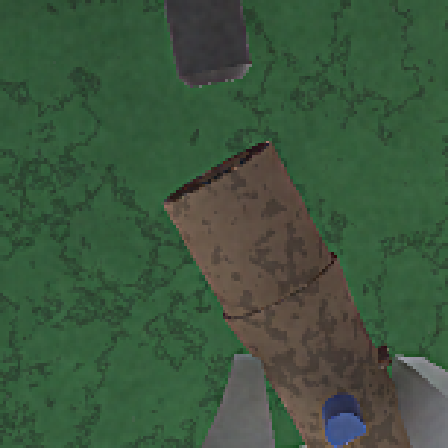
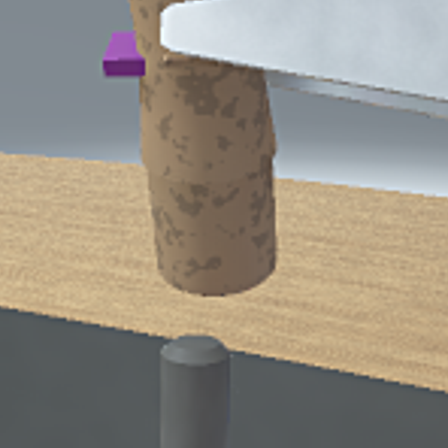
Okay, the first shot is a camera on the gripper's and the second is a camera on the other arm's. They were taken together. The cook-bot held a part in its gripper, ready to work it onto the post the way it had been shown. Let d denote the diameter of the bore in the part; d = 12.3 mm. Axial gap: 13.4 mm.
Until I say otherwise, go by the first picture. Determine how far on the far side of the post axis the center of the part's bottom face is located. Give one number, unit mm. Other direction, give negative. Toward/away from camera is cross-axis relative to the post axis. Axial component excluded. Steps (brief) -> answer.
The first picture: leading end at [215, 171], post at [216, 82]
The second picture: leading end at [217, 262], post at [195, 342]
Let g be the gap along the axis, d the offset away from the first picture's camera, and s the offset to the right in the first picture
s ≈ -2.6 mm
In the first picture it looks 13.4 mm out along the axis: 1.0 g + 0.01 d = 13.4
In the second picture it looks 3.6 mm across the axis (right is positive): -0.98 d - 0.18 s = 3.6
Solving: g = 13.4 mm, d = -3.2 mm
Answer: -3.2
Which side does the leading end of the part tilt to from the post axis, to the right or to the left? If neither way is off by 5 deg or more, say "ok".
left
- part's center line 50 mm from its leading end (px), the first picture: [354, 421]
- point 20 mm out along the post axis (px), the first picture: [237, 206]
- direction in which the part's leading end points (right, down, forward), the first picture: [-0.48, -0.83, -0.29]
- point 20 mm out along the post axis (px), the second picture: [195, 227]
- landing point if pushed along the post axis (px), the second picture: [216, 338]
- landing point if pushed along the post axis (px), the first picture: [200, 85]
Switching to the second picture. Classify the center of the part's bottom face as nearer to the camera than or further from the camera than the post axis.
further
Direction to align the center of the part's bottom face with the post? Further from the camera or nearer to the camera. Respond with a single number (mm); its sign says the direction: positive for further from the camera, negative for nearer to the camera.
-2.0
